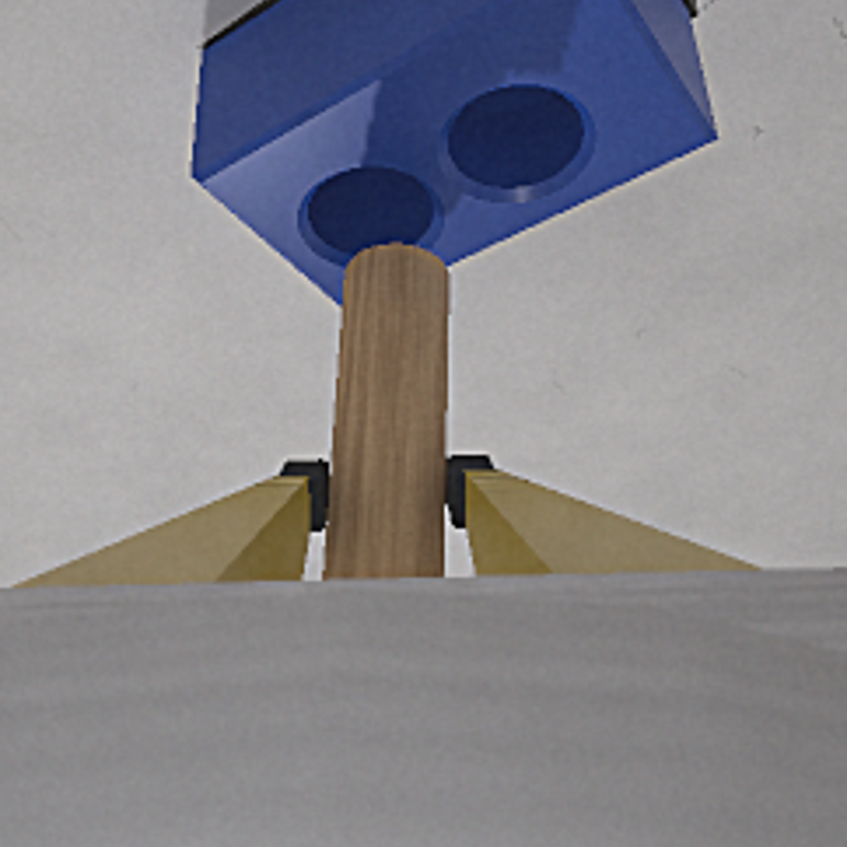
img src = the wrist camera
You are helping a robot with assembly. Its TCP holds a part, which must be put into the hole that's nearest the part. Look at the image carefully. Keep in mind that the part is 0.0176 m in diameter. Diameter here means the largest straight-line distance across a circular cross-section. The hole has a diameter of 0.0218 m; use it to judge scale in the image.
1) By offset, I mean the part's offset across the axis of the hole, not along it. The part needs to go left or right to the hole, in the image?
Left
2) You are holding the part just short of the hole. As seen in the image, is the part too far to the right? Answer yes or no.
Yes
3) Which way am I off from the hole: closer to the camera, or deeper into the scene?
Deeper into the scene.
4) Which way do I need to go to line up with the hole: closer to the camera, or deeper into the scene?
Closer to the camera.
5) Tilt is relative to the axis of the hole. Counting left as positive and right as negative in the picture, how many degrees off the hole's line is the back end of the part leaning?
3°
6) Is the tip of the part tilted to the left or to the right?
The tip is tilted to the right.
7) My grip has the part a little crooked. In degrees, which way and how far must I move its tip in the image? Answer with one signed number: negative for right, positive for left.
3°
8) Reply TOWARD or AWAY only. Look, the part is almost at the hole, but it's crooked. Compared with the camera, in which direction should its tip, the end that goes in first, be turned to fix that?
AWAY
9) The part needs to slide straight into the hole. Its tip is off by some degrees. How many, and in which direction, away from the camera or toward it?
2 degrees, toward the camera.
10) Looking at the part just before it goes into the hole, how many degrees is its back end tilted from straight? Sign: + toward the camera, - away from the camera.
-2°
